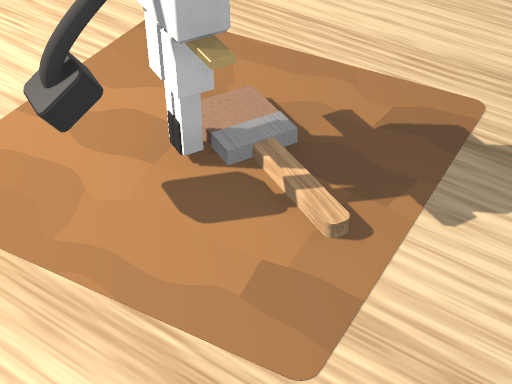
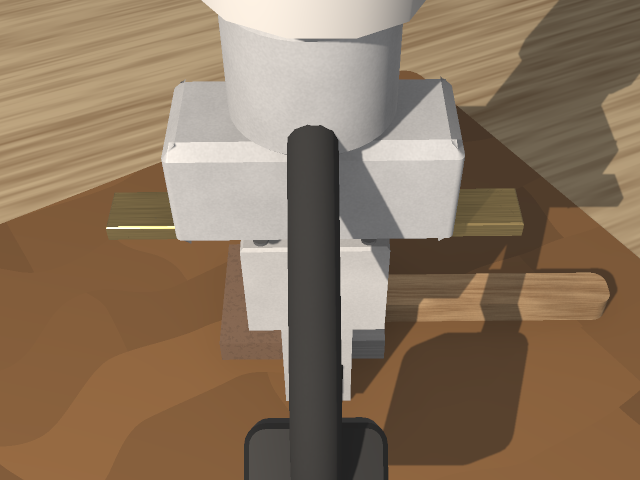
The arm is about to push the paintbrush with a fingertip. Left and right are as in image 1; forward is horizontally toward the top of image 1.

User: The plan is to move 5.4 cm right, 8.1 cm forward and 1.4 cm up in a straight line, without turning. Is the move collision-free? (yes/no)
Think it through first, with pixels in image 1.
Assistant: Path of the gripper's tip: (186, 145) to (259, 71)
Height above the table: 0.7 cm to 2.0 cm
After 1.2 cm, a finger hits the paintbrush at (205, 126).
Answer: no
